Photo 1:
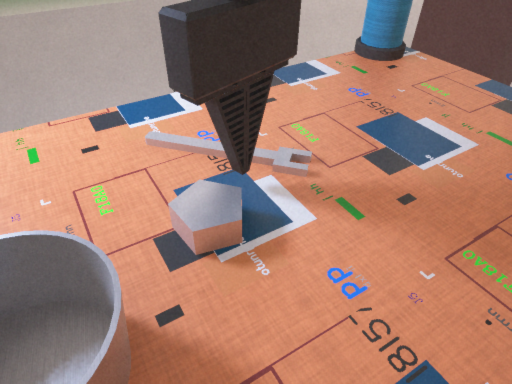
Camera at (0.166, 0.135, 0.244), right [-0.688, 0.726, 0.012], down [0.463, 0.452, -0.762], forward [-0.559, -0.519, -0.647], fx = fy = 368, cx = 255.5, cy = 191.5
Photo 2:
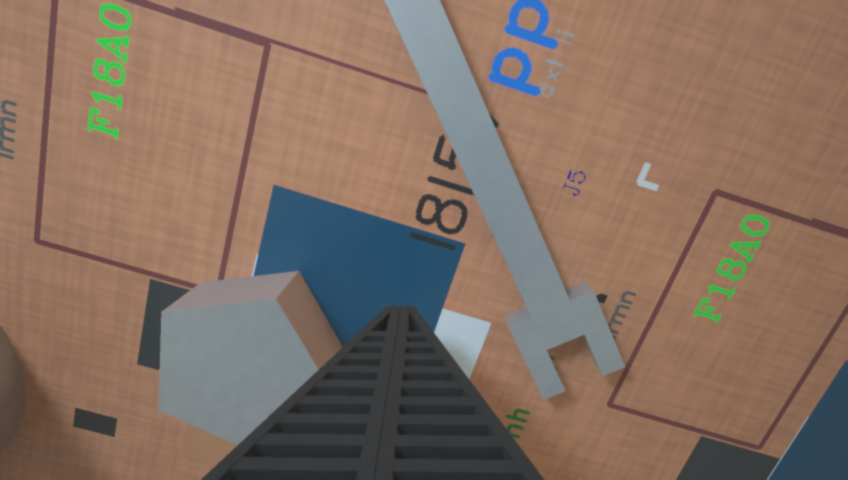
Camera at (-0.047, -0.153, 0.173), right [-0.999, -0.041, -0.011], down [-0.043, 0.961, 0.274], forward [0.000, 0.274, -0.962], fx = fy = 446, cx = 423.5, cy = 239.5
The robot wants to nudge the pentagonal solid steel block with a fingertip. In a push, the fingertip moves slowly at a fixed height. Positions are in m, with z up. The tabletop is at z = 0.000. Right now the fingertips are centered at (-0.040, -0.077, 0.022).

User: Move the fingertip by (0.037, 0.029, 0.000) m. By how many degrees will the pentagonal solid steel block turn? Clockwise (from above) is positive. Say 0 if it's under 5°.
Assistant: 24

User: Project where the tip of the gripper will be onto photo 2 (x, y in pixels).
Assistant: (304, 387)
